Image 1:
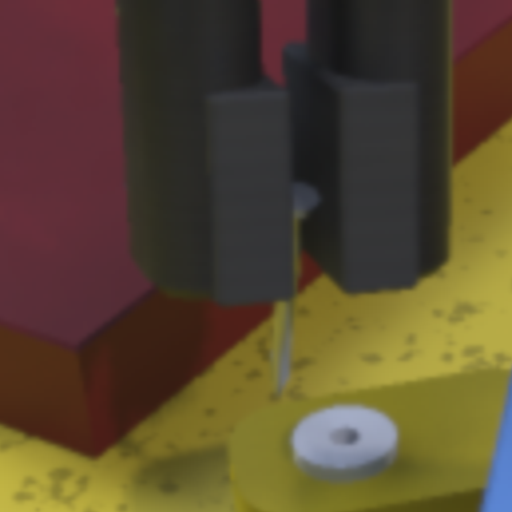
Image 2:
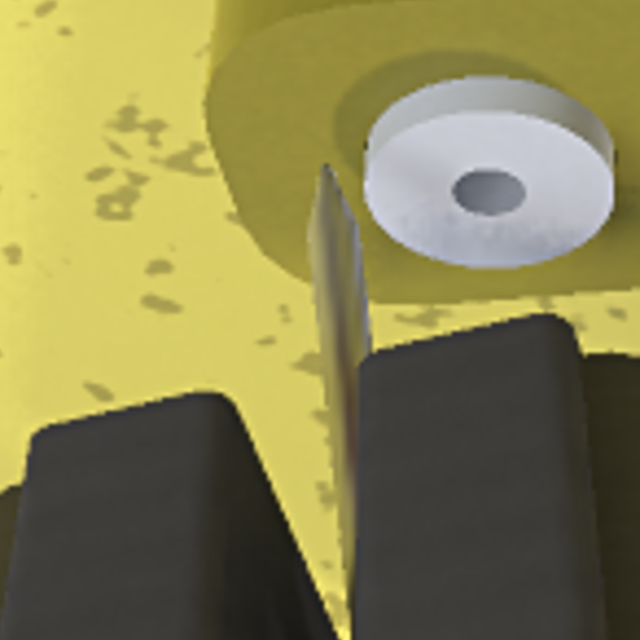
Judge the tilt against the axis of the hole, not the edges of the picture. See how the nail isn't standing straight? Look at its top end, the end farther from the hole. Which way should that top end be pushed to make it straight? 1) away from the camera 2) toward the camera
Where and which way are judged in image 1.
1

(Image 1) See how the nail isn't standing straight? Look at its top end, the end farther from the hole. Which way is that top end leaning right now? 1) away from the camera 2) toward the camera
2

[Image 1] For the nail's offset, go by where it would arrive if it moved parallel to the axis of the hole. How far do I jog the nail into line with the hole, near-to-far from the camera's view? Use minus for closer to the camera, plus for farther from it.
-5 mm

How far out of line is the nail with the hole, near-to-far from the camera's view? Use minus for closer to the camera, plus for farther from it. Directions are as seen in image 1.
+5 mm

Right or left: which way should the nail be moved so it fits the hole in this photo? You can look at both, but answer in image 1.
right

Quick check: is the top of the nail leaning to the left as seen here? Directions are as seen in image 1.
No.

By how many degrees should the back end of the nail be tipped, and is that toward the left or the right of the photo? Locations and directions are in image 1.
9°, toward the left.

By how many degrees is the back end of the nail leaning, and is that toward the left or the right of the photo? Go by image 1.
9°, toward the right.
